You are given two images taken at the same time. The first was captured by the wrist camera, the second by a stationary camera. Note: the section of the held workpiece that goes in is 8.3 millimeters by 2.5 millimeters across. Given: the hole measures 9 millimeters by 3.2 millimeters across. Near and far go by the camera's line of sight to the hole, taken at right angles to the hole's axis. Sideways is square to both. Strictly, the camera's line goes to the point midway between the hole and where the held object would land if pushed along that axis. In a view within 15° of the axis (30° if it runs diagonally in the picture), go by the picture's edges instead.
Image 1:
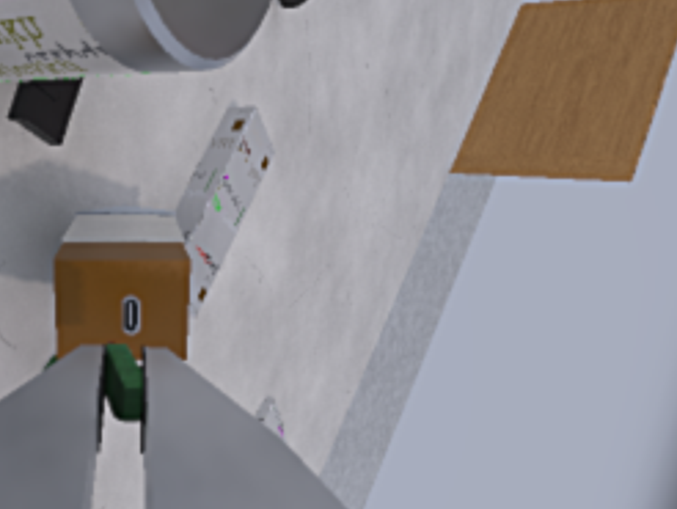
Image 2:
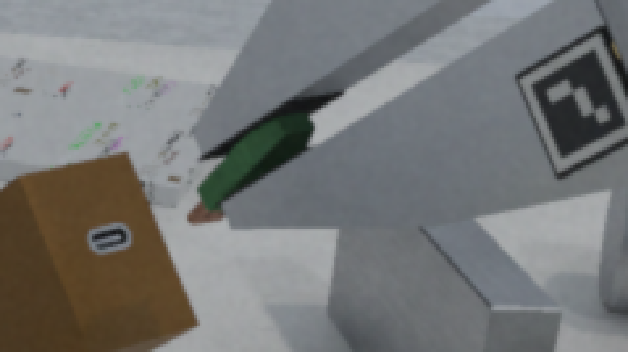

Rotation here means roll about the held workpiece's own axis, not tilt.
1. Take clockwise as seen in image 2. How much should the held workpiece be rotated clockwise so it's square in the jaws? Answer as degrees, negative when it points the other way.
-3
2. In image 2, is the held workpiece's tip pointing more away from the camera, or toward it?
away
